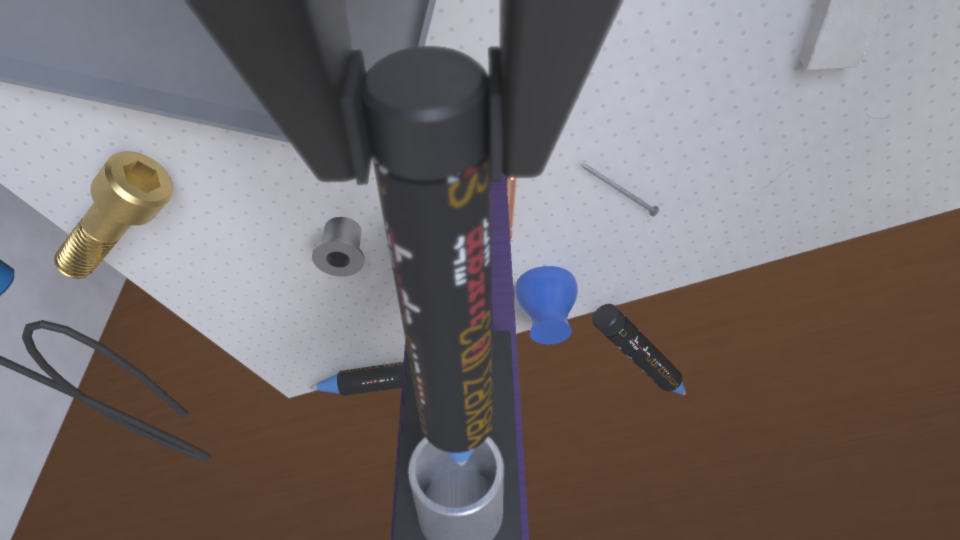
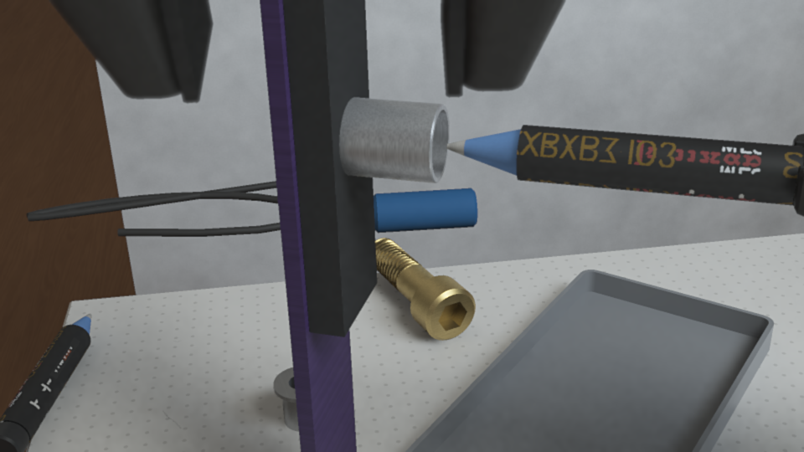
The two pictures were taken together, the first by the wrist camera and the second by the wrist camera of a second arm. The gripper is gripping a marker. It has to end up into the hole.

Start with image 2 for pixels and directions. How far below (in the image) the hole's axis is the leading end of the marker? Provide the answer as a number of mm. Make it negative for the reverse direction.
0.6
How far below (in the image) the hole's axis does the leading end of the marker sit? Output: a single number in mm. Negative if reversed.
0.6
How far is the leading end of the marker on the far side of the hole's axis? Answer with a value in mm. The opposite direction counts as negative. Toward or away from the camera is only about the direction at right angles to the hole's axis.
-1.4
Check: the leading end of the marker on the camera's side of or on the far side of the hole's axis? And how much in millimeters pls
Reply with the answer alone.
camera's side, 1.4 mm
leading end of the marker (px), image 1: (461, 463)
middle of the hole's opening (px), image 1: (456, 467)
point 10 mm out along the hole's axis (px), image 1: (454, 450)
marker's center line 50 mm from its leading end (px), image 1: (451, 356)
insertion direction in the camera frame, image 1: [0.02, 0.66, 0.75]
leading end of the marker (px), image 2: (447, 146)
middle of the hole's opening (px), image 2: (440, 143)
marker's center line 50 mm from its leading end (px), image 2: (607, 159)
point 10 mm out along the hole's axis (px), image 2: (471, 146)
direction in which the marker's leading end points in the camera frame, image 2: [-0.96, -0.10, 0.26]
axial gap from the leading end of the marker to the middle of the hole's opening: 2.7 mm
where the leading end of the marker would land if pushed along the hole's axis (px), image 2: (439, 145)
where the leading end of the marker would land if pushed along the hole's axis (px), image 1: (461, 467)
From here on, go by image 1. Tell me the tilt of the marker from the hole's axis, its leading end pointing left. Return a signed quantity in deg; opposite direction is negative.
0
